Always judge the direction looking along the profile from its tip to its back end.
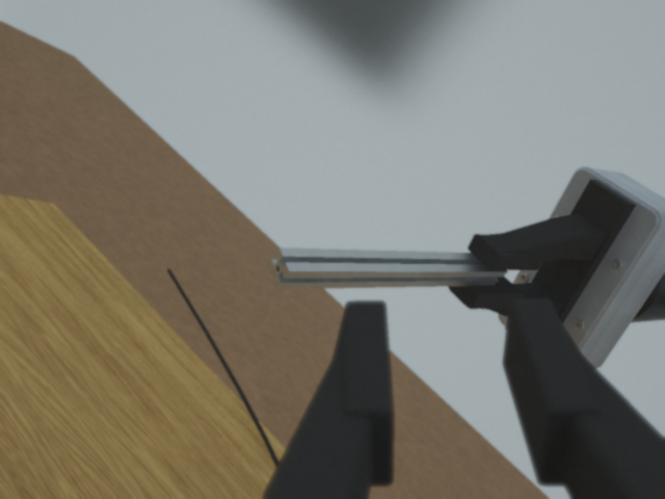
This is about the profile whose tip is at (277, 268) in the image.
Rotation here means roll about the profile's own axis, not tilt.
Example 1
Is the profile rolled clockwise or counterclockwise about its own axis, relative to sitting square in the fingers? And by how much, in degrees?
Clockwise, 18 degrees
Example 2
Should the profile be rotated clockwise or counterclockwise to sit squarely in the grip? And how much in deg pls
Counterclockwise, 18 degrees
